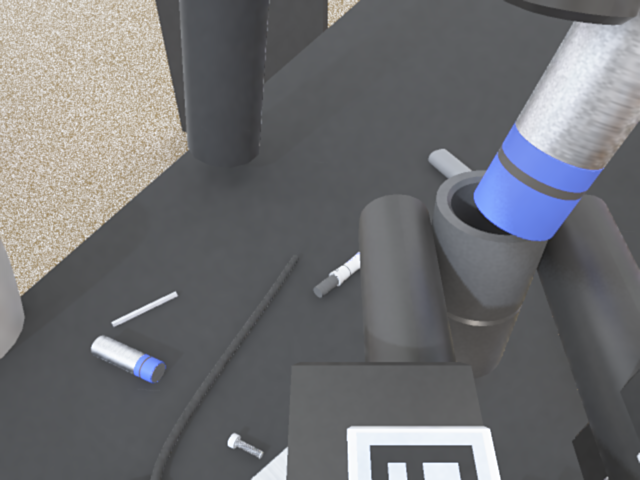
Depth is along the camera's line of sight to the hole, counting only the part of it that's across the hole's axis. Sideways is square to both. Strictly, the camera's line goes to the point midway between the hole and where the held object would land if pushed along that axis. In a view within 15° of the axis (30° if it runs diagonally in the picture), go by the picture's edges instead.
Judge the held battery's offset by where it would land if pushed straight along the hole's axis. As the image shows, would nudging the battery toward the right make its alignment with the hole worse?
Yes
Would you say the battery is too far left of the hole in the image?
No
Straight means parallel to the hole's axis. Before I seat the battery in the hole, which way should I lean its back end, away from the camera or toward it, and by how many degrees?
Toward the camera, by 10 degrees.
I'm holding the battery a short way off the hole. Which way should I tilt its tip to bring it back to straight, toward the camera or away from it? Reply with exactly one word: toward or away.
away
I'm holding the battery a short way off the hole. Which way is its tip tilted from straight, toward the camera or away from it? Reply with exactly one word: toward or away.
toward
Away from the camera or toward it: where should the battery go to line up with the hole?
Away from it
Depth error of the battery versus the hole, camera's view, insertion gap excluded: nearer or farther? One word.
nearer
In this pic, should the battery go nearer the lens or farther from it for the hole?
Farther
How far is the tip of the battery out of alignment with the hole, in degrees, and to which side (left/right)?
14 degrees, left
